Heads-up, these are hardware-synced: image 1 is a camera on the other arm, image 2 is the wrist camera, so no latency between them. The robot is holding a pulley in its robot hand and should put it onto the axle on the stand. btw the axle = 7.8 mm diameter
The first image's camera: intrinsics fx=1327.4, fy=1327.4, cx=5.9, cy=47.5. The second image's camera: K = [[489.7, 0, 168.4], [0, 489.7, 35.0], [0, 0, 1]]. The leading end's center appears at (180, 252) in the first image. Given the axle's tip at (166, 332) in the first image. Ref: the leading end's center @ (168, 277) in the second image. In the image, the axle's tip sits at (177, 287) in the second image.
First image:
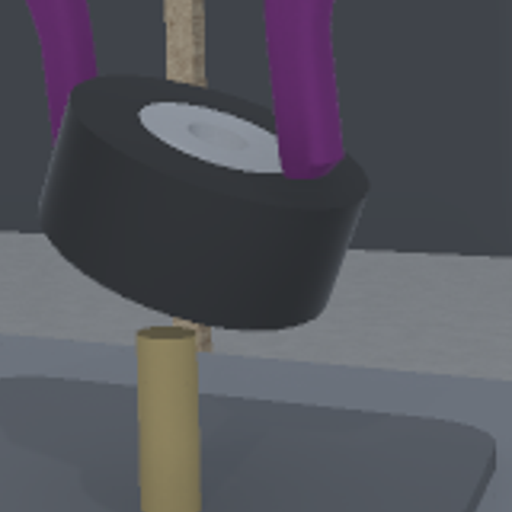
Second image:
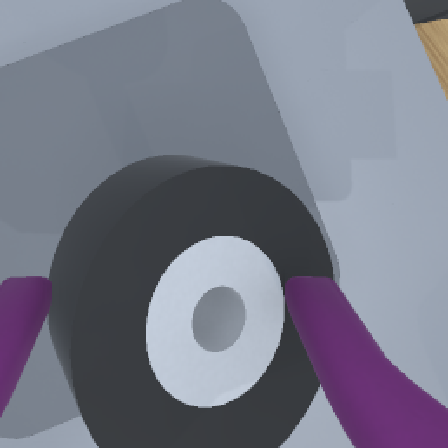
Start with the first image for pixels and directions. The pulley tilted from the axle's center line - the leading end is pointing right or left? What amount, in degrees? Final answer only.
left, 17°
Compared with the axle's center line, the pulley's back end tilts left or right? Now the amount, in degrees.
right, 17°
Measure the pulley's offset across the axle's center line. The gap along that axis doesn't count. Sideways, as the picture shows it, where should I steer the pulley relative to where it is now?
Further left
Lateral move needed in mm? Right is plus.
-2.1 mm
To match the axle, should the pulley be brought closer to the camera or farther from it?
Closer
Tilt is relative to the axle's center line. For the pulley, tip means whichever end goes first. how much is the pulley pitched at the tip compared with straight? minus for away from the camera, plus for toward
-15°
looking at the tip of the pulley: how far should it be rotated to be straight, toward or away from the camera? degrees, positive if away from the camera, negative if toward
-15°
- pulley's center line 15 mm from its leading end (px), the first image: (213, 150)
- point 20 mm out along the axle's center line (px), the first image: (162, 178)
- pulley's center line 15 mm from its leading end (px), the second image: (211, 312)
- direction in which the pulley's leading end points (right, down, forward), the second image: [-0.40, 0.13, 0.91]
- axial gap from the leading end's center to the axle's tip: 9.6 mm
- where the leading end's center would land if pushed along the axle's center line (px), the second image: (167, 258)
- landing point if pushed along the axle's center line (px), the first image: (182, 324)
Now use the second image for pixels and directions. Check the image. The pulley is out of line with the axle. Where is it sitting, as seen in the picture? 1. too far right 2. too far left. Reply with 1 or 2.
2
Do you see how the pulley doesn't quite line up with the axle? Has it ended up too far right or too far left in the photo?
It's ended up too far left.
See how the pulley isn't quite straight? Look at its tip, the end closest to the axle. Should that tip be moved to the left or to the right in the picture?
Right
